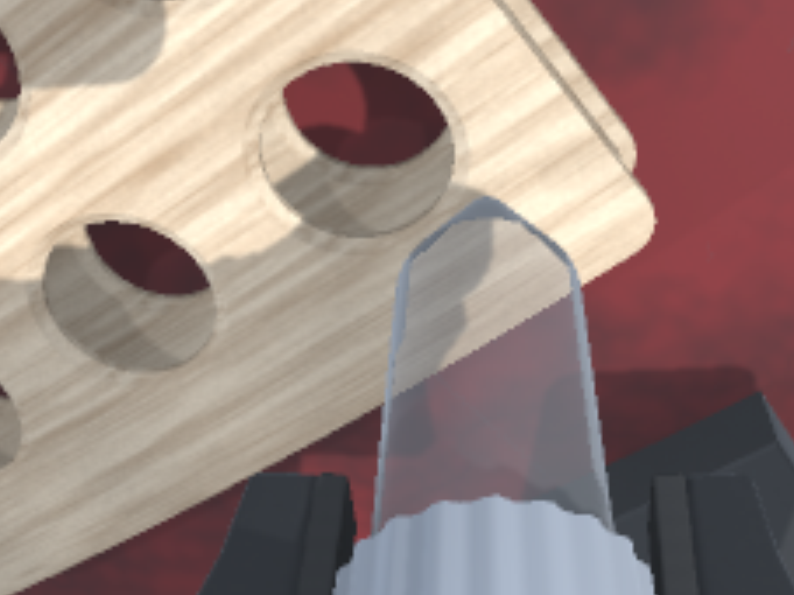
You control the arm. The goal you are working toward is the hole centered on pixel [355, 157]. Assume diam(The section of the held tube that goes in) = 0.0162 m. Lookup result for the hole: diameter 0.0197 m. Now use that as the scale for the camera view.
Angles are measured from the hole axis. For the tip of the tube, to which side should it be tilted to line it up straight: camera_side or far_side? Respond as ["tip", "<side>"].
["tip", "far_side"]
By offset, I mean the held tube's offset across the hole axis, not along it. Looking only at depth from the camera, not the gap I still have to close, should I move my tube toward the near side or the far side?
Toward the near side.
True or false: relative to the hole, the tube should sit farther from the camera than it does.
False
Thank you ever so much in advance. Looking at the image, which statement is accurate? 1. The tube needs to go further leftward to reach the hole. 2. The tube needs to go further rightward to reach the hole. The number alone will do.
1
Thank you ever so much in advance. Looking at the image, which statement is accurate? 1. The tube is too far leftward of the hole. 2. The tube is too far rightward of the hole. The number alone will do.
2
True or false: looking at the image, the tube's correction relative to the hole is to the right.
False
